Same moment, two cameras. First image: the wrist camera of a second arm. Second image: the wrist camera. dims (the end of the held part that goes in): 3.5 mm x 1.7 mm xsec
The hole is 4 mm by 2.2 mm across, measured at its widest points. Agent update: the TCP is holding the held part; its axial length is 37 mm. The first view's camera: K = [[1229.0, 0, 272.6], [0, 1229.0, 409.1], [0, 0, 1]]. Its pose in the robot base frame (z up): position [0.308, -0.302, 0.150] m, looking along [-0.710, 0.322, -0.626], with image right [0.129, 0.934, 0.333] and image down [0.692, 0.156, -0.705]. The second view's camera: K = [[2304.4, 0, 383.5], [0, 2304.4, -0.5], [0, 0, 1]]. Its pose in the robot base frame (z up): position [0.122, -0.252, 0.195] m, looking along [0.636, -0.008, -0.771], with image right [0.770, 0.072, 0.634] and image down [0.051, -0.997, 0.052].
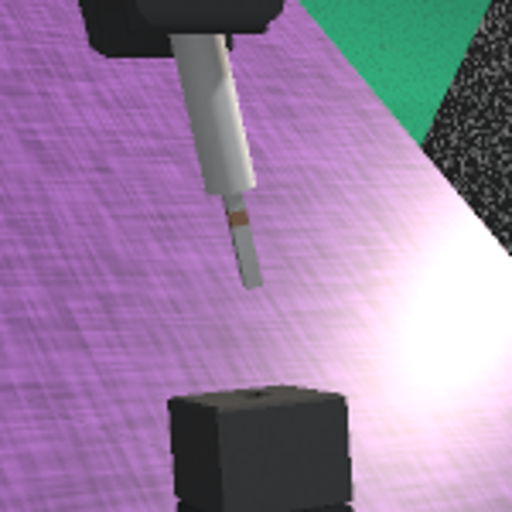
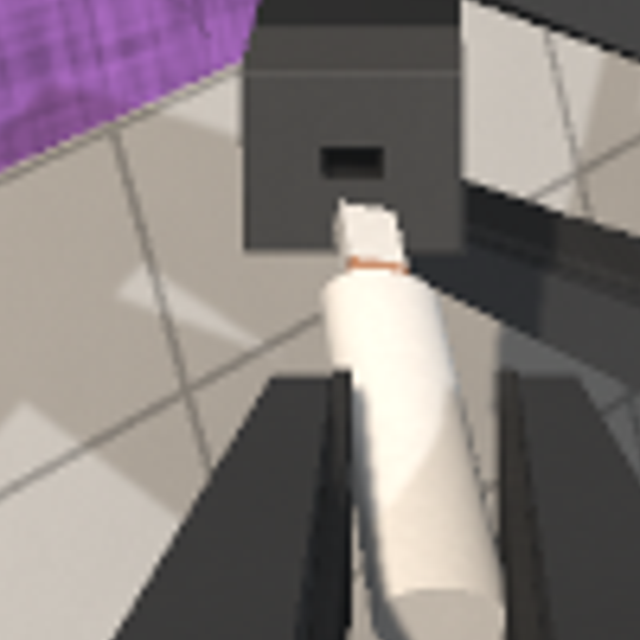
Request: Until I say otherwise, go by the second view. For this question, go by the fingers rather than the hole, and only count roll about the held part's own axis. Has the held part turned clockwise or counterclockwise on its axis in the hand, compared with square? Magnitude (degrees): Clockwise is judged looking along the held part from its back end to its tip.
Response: Unclear from this view: probably between 41 degrees clockwise and 12 degrees clockwise. A closer look or another angle would help.
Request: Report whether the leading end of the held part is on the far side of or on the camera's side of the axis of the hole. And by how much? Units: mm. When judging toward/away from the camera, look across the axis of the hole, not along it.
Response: camera's side, 0.5 mm
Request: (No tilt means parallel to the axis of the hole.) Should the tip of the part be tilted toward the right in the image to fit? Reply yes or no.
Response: yes
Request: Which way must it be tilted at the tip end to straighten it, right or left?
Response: right
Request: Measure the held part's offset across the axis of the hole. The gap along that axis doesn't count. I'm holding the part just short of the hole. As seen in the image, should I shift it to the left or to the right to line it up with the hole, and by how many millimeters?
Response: To the left, 1.0 mm
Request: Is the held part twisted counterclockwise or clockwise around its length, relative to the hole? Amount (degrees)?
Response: Can't tell exactly from this view: somewhere between 39 degrees clockwise and 10 degrees clockwise. I'd look again from closer, or from another side.
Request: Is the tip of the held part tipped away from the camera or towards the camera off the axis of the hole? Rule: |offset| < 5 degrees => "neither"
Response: towards
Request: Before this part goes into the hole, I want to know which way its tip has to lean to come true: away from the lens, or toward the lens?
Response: Away from the lens
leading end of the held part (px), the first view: (252, 285)
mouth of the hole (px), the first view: (253, 395)
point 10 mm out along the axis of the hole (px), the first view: (245, 294)
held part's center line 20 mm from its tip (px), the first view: (205, 77)
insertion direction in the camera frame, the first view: [0.07, 0.99, 0.11]
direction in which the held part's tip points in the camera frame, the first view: [0.21, 0.93, 0.31]
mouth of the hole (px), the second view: (352, 165)
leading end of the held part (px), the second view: (363, 217)
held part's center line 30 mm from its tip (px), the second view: (425, 531)
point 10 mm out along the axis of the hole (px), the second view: (347, 217)
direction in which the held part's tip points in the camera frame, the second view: [-0.11, -0.46, 0.88]
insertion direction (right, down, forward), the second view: [0.02, -0.26, 0.96]
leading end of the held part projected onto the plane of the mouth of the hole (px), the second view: (367, 160)
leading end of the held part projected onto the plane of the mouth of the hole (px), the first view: (260, 395)
